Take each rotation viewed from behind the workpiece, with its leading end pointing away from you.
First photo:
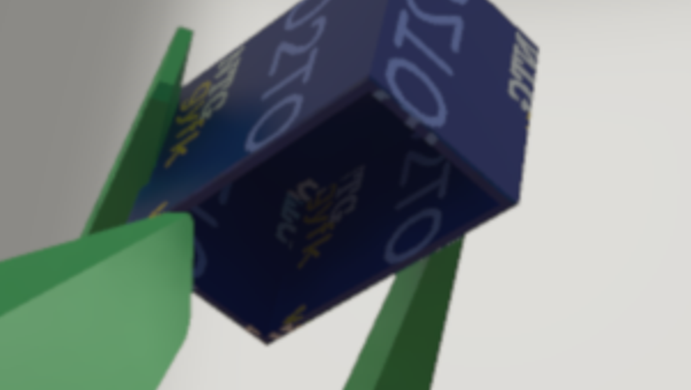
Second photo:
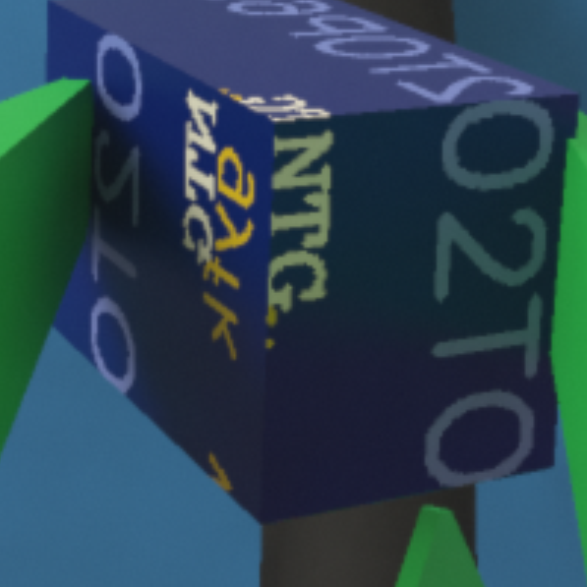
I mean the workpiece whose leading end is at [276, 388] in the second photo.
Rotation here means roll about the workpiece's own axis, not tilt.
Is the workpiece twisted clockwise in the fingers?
no
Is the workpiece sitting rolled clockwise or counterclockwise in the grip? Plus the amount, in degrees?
counterclockwise, 30 degrees
